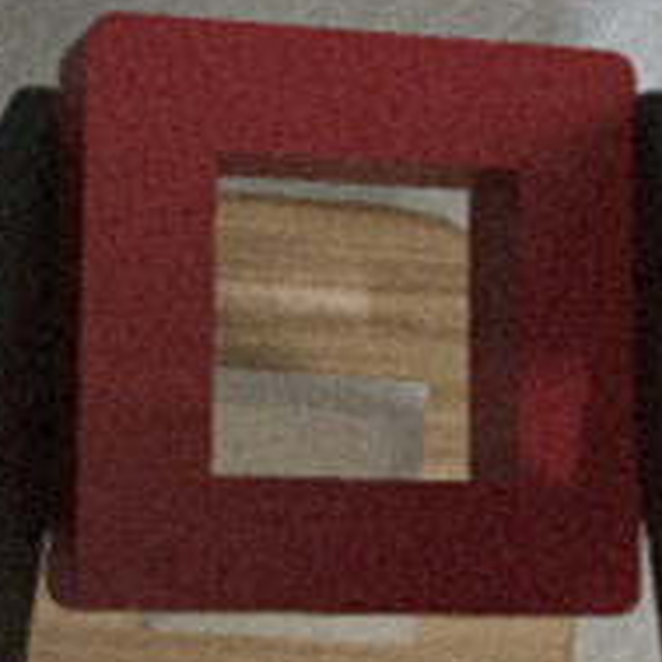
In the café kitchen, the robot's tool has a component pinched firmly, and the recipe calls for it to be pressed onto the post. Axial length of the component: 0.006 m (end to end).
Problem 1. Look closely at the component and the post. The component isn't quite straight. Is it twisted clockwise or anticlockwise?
anticlockwise

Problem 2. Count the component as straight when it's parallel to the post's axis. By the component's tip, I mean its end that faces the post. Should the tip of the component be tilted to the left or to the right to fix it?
The tip should be tilted to the right.

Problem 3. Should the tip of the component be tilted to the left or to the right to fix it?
The tip should be tilted to the right.

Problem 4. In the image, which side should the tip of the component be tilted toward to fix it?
Right

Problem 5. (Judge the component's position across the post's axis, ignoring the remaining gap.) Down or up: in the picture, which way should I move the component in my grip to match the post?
down
